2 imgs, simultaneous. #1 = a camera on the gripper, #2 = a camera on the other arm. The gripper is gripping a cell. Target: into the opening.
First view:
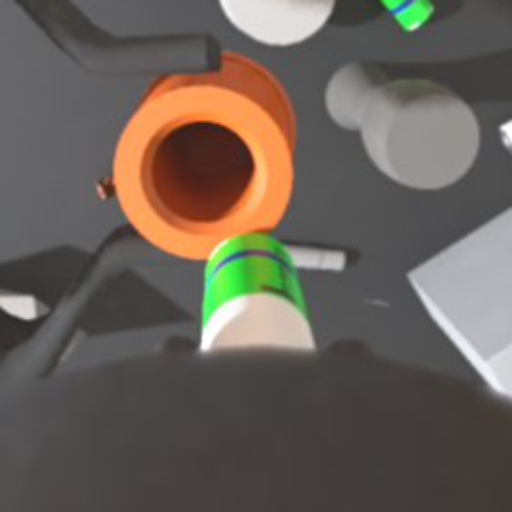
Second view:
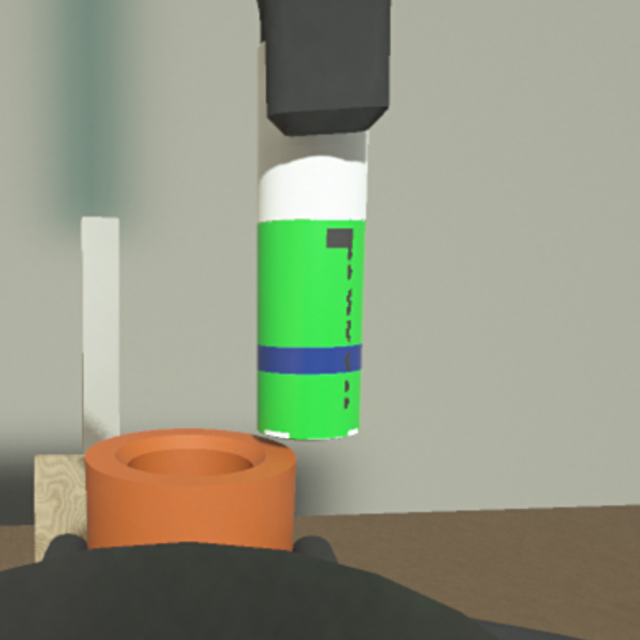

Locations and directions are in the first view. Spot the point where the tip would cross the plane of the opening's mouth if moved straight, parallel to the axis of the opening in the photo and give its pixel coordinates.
(251, 271)

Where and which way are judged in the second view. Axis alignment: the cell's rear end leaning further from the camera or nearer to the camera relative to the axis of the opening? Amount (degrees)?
Further, 3°

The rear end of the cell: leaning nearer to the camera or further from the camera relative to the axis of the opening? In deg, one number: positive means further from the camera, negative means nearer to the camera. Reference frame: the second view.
3

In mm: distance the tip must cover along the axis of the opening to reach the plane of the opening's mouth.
1.5 mm

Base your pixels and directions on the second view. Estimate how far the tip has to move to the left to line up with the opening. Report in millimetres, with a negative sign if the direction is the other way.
15.8

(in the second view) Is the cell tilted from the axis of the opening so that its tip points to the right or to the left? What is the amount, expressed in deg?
Right, 2°

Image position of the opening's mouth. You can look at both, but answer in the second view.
(190, 453)

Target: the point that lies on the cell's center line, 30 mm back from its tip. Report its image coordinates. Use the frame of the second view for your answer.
(310, 208)

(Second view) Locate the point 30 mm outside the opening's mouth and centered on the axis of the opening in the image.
(192, 218)

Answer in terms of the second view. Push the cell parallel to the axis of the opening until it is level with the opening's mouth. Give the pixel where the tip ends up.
(307, 441)

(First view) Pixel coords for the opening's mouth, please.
(203, 175)

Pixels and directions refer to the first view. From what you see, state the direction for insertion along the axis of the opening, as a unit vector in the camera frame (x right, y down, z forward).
[0.00, -0.31, 0.95]

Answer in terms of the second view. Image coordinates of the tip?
(307, 431)

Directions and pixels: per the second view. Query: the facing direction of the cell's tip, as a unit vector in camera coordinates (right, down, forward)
[0.02, 0.98, 0.21]

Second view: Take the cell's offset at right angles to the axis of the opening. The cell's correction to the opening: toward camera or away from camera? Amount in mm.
Toward camera, 7.9 mm.

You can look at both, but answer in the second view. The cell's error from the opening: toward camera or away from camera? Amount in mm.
Away from camera, 7.9 mm.

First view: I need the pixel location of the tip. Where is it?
(250, 274)
